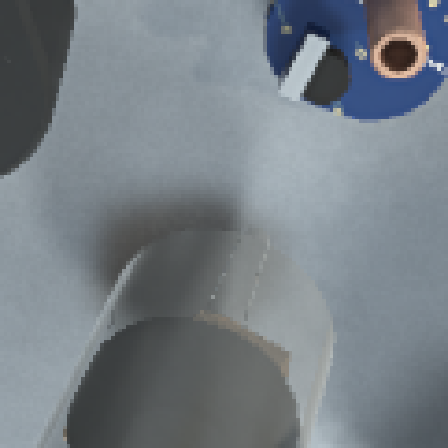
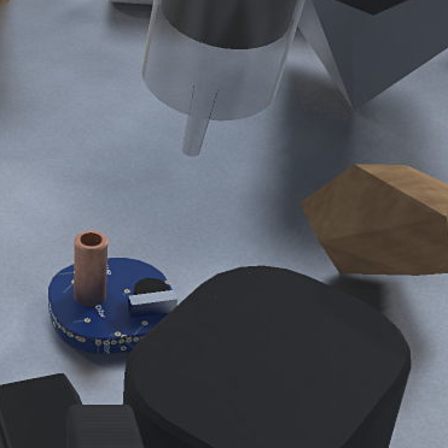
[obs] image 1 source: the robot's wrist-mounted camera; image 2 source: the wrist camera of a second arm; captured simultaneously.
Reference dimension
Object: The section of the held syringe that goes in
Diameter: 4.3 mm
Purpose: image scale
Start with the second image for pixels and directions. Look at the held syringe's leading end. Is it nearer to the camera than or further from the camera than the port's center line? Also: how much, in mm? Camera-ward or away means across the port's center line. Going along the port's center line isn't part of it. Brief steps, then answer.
The second image: tip at [190, 150], port at [91, 239]
The first image: tip at [255, 239], port at [398, 55]
Let g be the gap along the axis, d the offset away from the second image's camera, and s the offset to the right in the second image
s ≈ 18.6 mm
In the second image it looks 17.2 mm out along the axis: 0.78 g + 0.62 d - 0.03 s = 17.2
In the first image it looks -19.3 mm across the axis (right is positive): 0.61 d - 0.79 s = -19.3
Solving: g = 28.8 mm, d = -7.6 mm
=> nearer, 7.6 mm
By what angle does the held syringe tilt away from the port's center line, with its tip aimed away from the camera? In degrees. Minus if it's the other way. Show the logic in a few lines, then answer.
If it were straight, the held syringe would be seen about 57° from end-on
It's seen about 48° from end-on
Its tail end leans 57 - 48 = 9° nearer to the camera, so its tip points further from the camera
=> 9
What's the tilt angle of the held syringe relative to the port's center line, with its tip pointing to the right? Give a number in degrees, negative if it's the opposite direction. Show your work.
Tip at [190, 150]
30 mm back along its center line: [223, 19]
If it were straight, that would be at [203, 3]
The difference has a component of 18.8 px to the right
At about 6.06 px/mm, that's 18.8 / 6.06 = 3.1 mm
Its tail end leans asin(3.1 / 30) = 6° that way, so its tip points to the left
=> -6
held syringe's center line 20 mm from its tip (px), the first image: [216, 339]
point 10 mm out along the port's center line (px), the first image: [405, 92]
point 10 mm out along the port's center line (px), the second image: [91, 201]
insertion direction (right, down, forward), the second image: [0.04, 0.81, 0.59]
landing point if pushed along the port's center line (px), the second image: [180, 267]
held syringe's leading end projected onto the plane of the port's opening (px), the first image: [256, 118]
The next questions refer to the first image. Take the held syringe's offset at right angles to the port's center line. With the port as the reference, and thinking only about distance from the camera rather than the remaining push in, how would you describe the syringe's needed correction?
Closer to the camera
